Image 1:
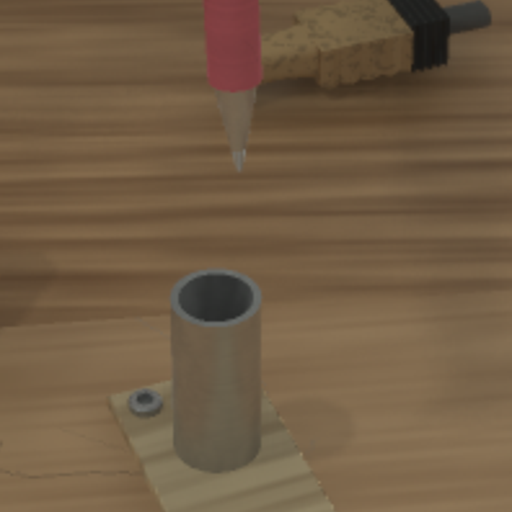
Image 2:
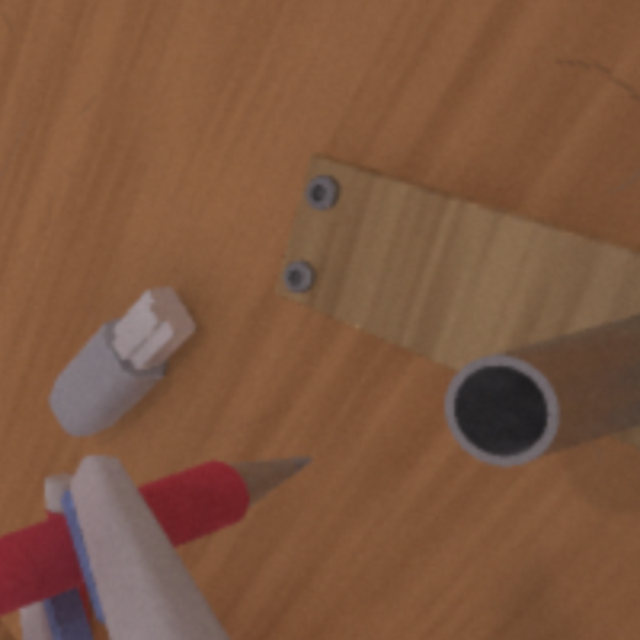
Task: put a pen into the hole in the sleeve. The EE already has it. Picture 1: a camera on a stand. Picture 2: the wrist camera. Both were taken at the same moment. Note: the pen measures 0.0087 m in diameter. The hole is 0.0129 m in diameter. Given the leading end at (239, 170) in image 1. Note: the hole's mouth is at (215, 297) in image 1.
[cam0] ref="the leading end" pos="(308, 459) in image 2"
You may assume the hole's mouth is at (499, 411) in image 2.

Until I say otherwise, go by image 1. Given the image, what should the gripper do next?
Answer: Swing the pen's back end 2° right and 4° towards the camera, pivoting on its leading end. Move the pen 4 mm left and 3 mm away from the camera. Then push it straight in.
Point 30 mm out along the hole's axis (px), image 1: (214, 156)
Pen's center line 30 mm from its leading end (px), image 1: (231, 7)
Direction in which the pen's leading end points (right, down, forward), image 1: [0.03, 0.87, 0.50]
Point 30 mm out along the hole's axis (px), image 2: (341, 459)
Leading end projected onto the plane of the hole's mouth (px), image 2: (462, 413)
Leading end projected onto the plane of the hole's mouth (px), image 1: (239, 310)
